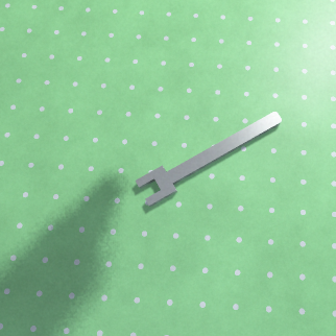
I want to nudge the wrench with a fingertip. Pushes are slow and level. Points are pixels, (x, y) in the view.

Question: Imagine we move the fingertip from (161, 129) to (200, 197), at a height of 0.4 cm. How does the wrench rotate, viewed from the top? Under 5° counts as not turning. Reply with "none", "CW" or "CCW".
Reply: CCW
